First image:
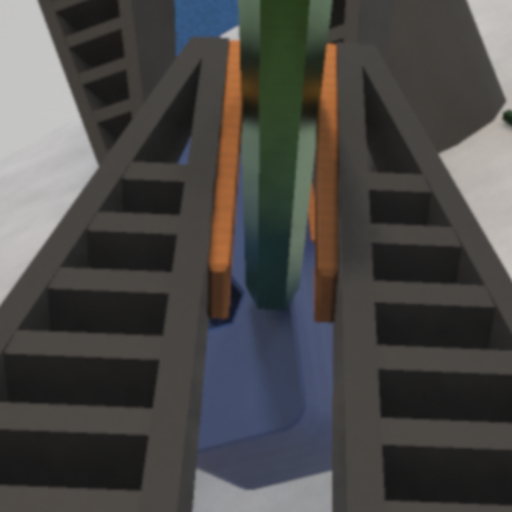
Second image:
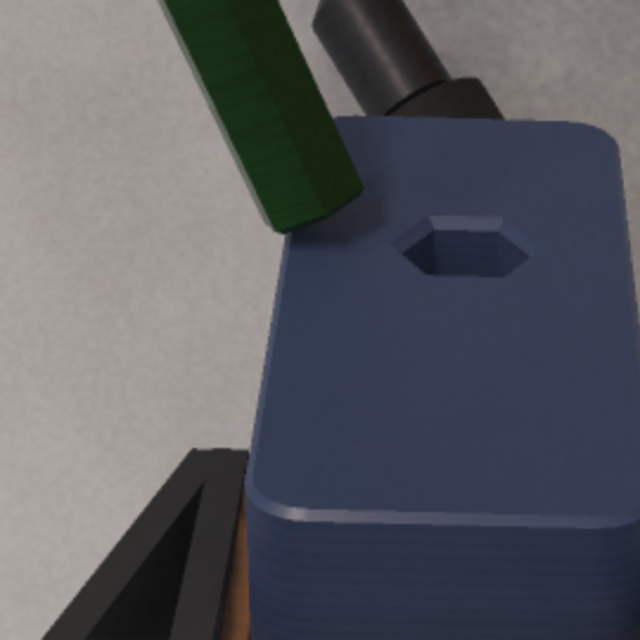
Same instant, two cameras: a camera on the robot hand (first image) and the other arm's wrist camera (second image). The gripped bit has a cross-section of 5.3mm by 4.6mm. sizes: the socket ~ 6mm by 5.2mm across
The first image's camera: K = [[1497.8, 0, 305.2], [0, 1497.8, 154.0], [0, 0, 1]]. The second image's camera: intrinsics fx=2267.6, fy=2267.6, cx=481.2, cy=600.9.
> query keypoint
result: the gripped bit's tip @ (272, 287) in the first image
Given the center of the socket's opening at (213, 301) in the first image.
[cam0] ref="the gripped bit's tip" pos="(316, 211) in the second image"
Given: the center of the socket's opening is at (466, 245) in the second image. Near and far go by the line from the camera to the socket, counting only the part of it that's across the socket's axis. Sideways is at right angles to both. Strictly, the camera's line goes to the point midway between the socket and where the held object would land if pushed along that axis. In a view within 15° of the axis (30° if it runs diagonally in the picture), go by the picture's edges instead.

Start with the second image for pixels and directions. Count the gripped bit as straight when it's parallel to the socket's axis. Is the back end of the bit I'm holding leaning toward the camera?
No.

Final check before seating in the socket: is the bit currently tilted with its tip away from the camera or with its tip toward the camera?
It is tilted with its tip 11° toward the camera.

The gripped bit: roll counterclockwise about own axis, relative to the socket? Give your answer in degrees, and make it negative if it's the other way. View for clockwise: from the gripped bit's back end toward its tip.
-11

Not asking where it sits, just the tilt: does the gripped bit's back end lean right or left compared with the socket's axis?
left

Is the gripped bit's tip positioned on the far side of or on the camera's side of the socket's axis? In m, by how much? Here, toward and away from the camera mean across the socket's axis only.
far side, 0.0011 m

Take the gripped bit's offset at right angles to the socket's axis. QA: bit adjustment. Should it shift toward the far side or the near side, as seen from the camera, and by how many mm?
Near side, 1.1 mm

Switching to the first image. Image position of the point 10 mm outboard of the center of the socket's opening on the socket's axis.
(165, 269)

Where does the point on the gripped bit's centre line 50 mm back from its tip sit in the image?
(280, 101)

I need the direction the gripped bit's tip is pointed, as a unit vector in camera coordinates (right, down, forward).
[-0.03, 0.33, 0.94]

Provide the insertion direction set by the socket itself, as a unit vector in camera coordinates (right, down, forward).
[0.41, 0.38, 0.83]

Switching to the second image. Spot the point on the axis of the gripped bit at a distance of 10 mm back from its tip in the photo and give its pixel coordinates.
(221, 9)

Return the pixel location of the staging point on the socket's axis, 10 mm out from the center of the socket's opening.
(471, 37)

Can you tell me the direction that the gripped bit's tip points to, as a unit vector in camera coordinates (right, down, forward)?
[0.39, 0.83, 0.40]

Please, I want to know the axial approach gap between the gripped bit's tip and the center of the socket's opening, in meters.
0.0011 m

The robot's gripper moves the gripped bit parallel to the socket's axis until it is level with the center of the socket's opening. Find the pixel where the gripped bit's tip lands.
(316, 233)

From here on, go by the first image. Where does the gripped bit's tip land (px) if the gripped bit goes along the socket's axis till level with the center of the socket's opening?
(277, 291)
